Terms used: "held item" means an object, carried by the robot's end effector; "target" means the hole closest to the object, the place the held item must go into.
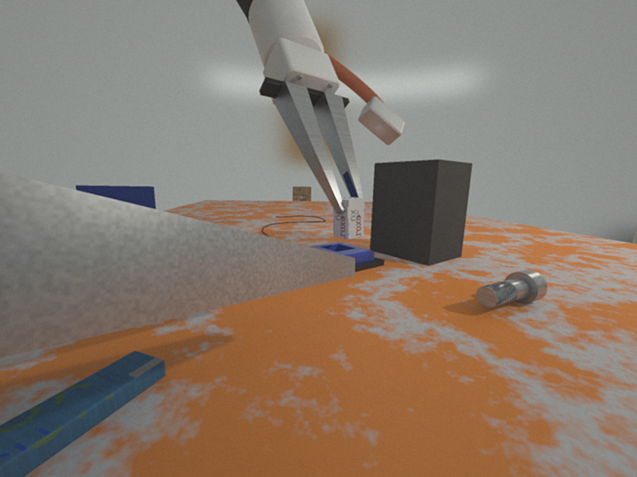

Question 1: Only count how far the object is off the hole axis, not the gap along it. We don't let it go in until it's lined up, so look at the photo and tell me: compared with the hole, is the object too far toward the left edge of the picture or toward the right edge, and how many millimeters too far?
Toward the right edge, 8.8 mm
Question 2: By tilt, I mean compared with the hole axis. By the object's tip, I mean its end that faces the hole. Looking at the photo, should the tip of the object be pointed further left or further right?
It should be pointed further left.
